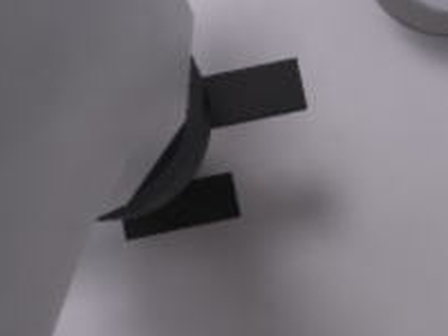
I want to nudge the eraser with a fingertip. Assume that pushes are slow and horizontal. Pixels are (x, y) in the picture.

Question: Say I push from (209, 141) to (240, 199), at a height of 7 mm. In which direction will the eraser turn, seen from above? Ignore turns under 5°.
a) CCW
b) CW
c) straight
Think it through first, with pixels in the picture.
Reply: In the picture, it goes mostly down.
The center of mass is at (180, 206).
The push's line passes right of the center of mass.
Pushing down, right of the center of mass, turns it clockwise.
Answer: b
